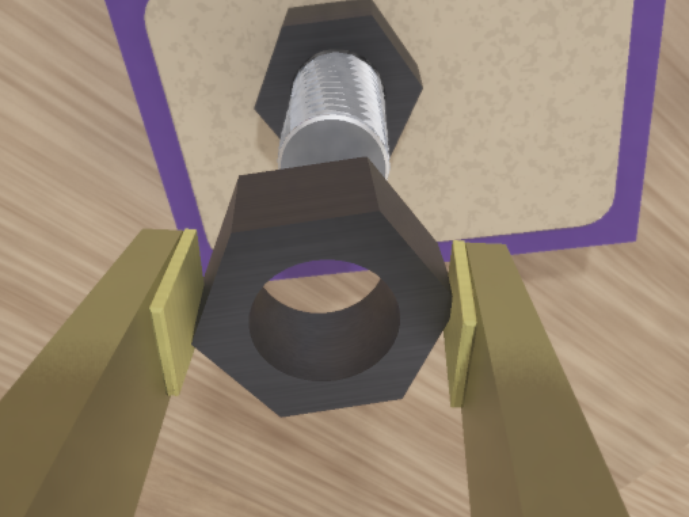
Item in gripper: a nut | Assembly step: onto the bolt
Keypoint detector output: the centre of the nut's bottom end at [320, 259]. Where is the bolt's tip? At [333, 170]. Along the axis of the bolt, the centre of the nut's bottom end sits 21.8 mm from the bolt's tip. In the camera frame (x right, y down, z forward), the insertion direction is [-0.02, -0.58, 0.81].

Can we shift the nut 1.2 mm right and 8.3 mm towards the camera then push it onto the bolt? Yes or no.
No. Swing the nut's tail end 5° left, pivoting on its leading end. Then make that move, and guide it straight on.

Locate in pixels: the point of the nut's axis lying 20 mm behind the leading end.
[325, 322]

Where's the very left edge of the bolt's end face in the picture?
[280, 165]

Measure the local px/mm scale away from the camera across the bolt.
4.5

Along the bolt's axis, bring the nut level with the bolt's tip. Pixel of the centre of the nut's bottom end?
[324, 205]
